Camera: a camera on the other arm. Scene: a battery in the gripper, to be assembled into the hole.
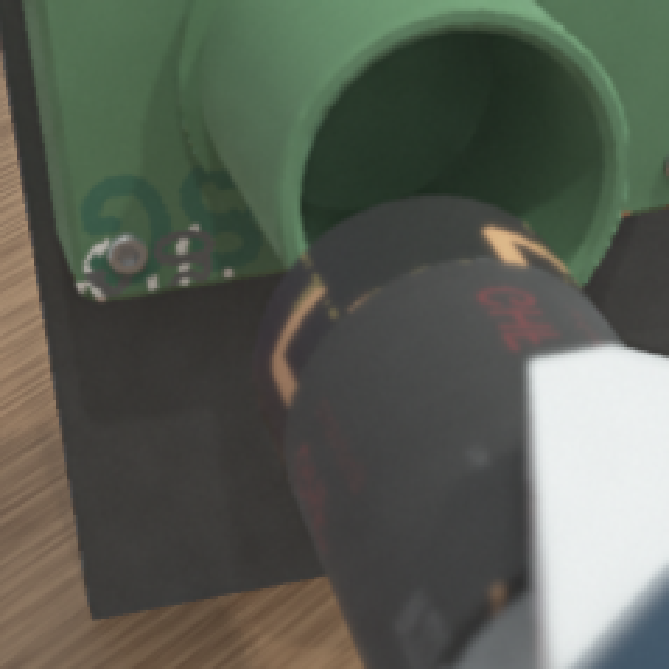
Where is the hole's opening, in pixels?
x=457, y=193

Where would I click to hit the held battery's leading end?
x=416, y=353

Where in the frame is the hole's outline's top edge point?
x=462, y=33

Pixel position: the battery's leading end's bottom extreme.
x=413, y=498

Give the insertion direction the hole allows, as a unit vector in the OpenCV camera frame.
[-0.25, -0.55, 0.80]

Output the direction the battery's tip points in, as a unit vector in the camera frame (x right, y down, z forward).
[-0.22, -0.56, 0.80]

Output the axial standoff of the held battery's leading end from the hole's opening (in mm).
22.8

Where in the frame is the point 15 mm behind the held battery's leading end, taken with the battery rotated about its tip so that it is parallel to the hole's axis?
x=475, y=441

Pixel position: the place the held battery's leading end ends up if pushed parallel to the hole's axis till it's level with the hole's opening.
x=342, y=242

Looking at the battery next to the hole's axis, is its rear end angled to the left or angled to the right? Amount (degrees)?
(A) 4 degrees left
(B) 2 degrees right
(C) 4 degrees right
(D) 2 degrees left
D

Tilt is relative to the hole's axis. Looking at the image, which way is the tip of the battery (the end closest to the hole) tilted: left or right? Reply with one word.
right

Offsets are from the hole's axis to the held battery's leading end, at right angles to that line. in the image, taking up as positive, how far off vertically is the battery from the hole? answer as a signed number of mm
-3.4 mm

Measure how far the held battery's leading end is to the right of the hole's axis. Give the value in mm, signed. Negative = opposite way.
-10.2

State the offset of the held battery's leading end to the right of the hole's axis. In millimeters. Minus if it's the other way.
-10.2

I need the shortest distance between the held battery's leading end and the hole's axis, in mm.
10.8
